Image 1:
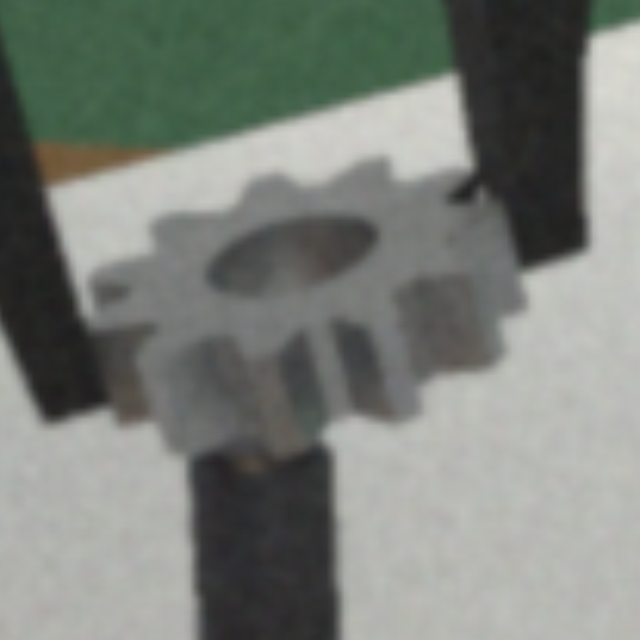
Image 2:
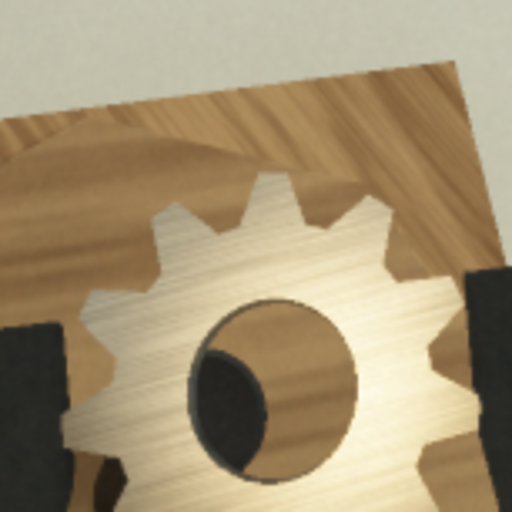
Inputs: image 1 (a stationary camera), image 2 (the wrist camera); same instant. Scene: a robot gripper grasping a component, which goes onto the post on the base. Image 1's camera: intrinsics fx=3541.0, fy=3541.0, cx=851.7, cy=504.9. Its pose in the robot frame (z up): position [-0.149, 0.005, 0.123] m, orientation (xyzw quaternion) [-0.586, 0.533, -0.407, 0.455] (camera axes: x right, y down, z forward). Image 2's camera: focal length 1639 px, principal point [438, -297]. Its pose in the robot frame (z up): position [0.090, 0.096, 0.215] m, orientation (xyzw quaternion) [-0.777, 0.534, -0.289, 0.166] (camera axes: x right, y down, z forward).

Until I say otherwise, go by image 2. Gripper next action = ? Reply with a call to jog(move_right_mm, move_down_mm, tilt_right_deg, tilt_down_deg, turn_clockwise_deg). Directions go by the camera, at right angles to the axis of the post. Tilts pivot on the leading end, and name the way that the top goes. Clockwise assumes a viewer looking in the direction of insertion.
jog(-5.3, 0.7, 12, -13, 0)
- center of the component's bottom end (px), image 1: [319, 350]
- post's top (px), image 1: [259, 441]
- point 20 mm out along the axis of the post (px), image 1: [247, 205]
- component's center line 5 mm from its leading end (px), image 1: [304, 297]
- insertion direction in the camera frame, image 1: [0.01, 0.97, 0.25]
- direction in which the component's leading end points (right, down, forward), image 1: [0.18, 0.85, 0.50]
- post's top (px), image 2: [204, 413]
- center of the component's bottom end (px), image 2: [276, 389]
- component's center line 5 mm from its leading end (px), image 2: [274, 389]
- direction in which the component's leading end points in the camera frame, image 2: [-0.05, 0.38, 0.92]
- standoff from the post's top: 7.4 mm
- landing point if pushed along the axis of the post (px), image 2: [261, 408]
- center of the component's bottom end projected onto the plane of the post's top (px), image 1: [323, 436]
